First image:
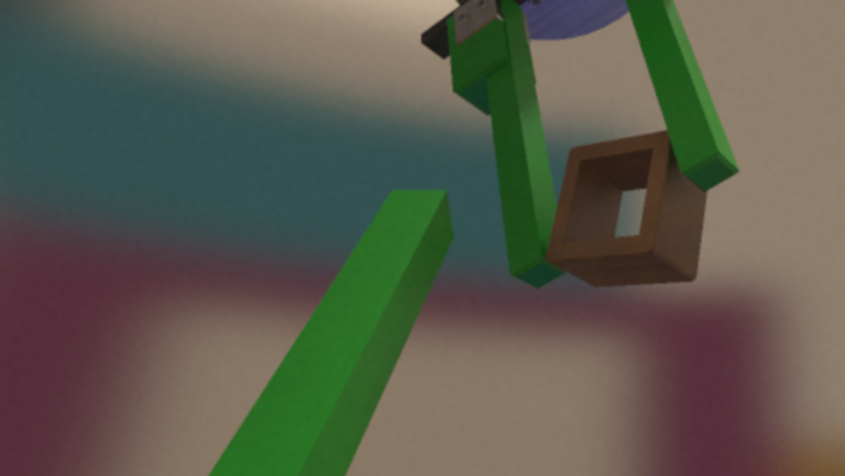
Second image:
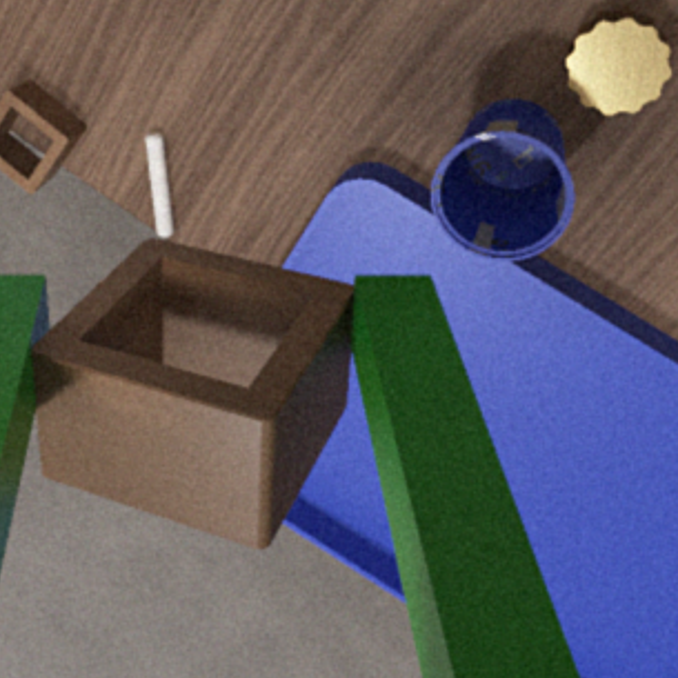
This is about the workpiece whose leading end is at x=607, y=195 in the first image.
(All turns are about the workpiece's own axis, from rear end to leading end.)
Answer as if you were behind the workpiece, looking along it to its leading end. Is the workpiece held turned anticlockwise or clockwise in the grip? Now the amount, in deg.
25° anticlockwise
